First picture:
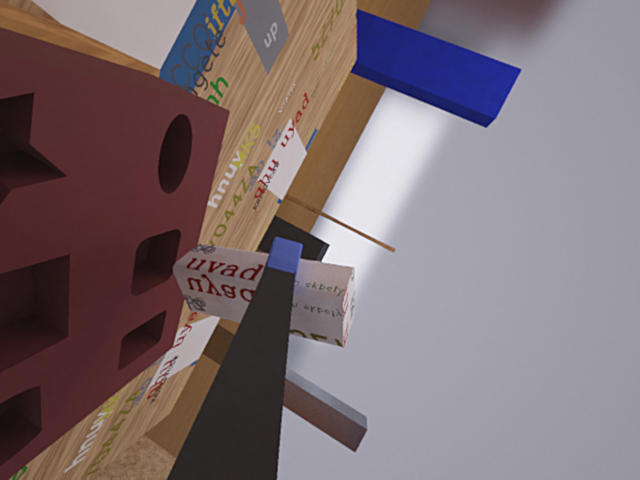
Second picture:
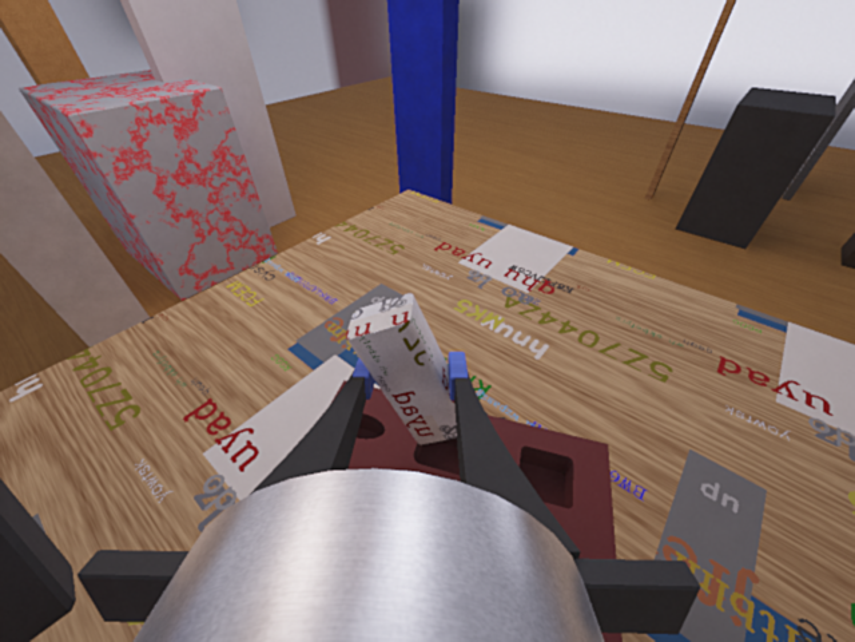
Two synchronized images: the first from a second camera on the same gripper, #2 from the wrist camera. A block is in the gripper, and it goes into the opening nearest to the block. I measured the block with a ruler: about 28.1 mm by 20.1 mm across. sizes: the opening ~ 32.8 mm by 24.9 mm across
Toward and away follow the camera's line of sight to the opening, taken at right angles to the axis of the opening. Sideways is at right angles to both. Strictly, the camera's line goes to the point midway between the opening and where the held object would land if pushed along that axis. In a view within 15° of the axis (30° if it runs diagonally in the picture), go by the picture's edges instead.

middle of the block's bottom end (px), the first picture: (196, 277)
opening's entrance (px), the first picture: (157, 262)
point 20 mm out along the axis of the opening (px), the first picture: (190, 282)
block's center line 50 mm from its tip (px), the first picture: (294, 296)
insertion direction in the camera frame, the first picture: [-0.87, -0.46, 0.15]
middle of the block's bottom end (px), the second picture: (442, 423)
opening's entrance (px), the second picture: (446, 448)
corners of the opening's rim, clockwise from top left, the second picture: (424, 422), (479, 436), (471, 478), (410, 461)
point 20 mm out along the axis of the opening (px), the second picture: (447, 429)
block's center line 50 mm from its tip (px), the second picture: (403, 356)
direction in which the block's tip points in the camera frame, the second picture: [0.36, 0.74, 0.56]
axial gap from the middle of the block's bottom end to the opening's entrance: 2.14 cm
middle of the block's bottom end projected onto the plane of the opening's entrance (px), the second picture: (442, 444)
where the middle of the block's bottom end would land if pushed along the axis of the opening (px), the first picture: (161, 255)
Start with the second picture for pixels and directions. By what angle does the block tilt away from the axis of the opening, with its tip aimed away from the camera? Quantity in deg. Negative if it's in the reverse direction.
-4
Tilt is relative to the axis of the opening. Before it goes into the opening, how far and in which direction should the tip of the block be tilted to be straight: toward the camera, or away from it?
4° away from the camera
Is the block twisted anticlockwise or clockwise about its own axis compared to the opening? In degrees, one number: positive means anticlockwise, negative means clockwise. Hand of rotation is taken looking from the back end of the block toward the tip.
15
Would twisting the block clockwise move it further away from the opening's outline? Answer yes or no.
No
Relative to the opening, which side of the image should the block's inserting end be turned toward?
Left
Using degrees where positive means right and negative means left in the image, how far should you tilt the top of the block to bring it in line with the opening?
21°
